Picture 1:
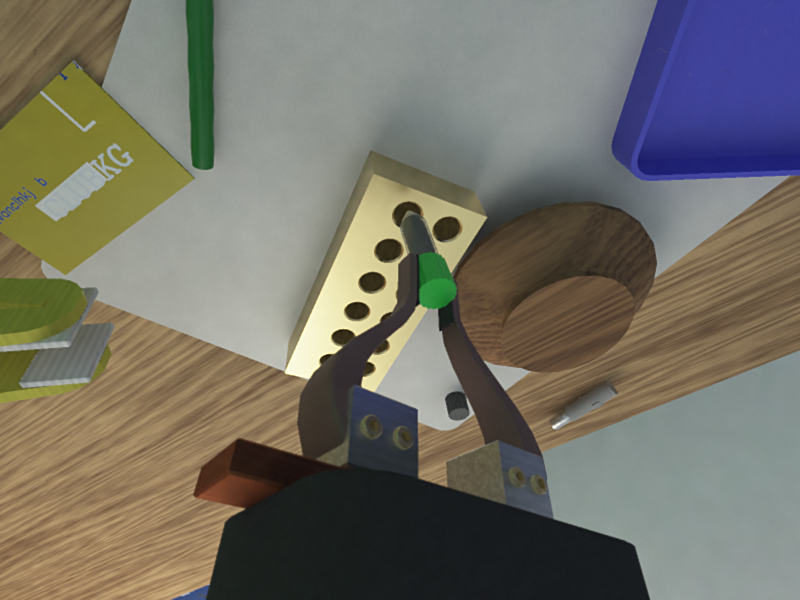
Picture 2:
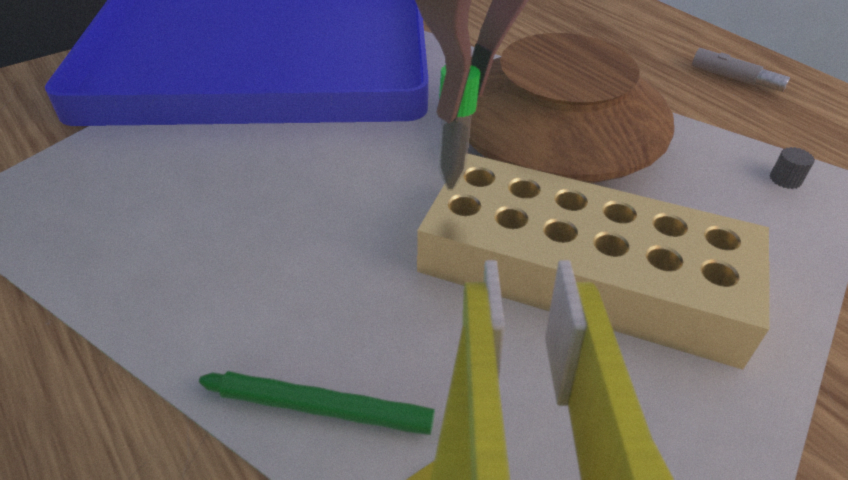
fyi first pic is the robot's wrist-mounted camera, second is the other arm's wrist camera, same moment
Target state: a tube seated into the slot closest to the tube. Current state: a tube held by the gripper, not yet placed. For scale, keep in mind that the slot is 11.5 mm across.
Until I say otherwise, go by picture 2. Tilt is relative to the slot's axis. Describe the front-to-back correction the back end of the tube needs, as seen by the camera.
Leaning toward the camera
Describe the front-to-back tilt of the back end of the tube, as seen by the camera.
Leaning away from the camera
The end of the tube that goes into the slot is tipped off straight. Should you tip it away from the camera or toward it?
away
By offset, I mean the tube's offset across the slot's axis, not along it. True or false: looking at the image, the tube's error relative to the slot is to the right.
False
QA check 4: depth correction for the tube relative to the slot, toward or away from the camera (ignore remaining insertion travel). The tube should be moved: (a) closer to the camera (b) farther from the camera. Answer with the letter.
b
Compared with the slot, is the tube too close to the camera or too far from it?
Too close
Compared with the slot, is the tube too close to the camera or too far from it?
Too close
